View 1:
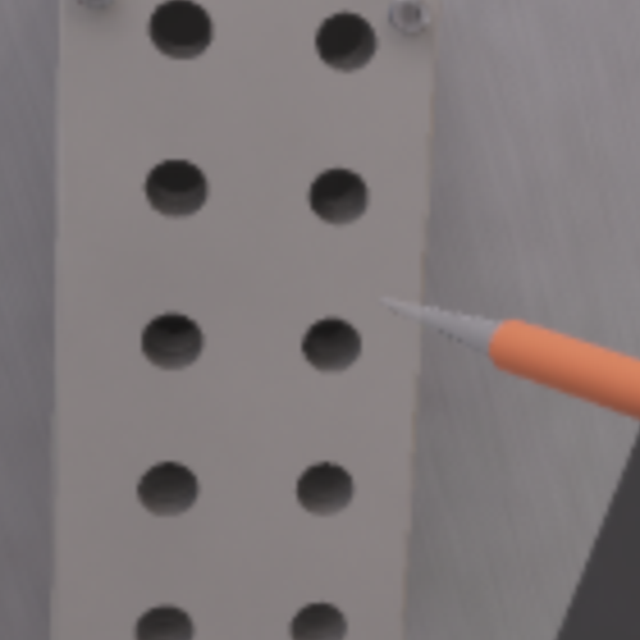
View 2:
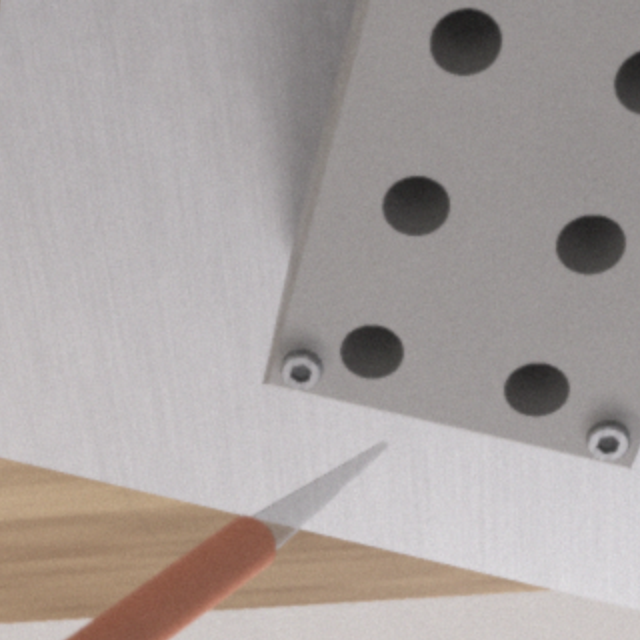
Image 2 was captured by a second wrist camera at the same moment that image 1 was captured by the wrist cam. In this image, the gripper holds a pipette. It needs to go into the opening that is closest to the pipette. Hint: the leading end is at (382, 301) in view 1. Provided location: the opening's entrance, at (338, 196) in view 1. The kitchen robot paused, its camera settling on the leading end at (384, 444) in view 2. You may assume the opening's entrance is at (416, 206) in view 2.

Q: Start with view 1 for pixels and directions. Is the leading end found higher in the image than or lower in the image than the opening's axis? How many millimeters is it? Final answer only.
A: Lower, 3.0 mm
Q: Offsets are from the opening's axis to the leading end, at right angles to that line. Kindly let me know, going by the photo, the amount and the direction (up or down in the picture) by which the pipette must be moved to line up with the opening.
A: Up, 3.0 mm
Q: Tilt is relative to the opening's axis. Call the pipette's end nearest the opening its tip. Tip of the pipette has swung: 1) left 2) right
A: 1
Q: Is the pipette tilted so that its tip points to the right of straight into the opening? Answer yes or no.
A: no
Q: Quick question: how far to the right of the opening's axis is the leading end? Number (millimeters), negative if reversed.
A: +0.5
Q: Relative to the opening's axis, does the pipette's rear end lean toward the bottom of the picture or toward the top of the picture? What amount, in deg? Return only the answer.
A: Down, 2 degrees
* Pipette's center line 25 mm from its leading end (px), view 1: (493, 339)
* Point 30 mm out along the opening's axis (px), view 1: (353, 227)
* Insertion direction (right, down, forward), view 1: [-0.31, -0.23, 0.92]
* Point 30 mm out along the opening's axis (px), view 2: (404, 305)
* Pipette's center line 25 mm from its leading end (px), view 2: (269, 528)
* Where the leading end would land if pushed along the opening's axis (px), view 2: (416, 187)
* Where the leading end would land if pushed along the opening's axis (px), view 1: (342, 214)
